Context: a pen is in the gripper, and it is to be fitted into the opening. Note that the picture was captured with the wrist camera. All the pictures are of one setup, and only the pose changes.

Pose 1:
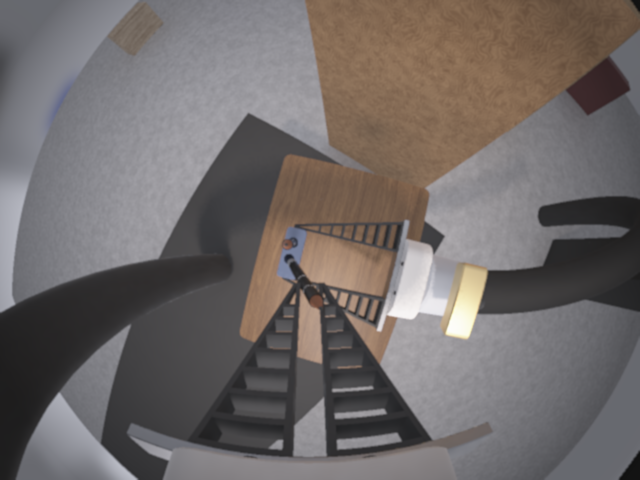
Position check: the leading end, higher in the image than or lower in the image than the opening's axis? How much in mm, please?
1.3 mm lower

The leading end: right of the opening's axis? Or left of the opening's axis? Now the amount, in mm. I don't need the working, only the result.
5.2 mm right
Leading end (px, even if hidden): (291, 262)
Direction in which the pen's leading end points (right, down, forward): [-0.22, -0.13, 0.97]

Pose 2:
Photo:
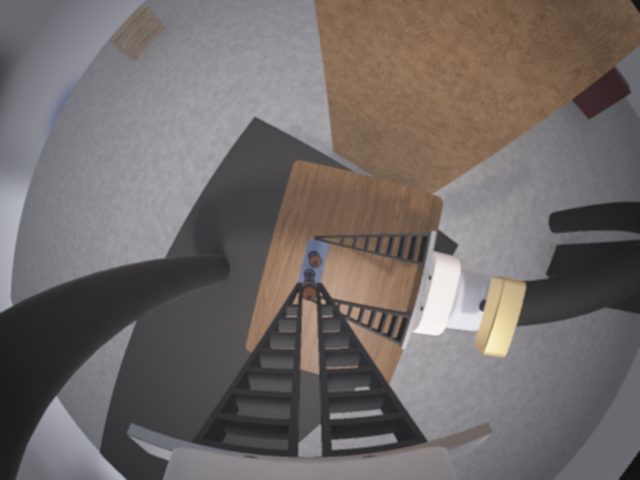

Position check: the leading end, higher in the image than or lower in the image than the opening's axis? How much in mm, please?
0.0 mm

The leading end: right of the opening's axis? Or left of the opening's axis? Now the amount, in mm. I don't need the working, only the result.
0.0 mm
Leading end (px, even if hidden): (309, 274)
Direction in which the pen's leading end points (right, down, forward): [0.00, 0.05, 1.00]

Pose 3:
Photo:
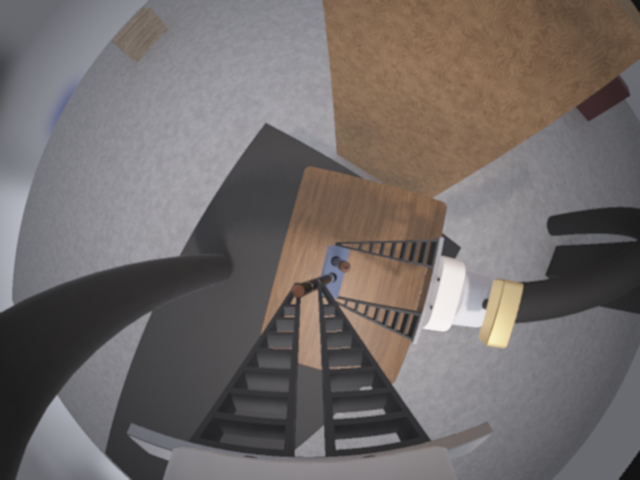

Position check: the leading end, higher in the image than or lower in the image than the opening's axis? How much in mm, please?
3.2 mm higher

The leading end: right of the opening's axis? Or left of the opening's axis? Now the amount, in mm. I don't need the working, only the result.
4.7 mm left
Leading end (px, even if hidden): (329, 278)
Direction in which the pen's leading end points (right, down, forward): [0.28, 0.10, 0.95]

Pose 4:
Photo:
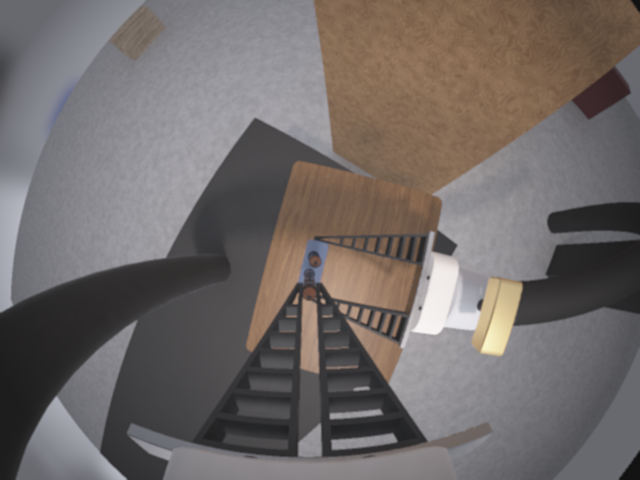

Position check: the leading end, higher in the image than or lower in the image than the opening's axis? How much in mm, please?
0.4 mm higher

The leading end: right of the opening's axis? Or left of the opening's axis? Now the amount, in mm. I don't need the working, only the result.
0.0 mm
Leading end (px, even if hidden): (309, 274)
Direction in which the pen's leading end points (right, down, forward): [0.00, 0.05, 1.00]
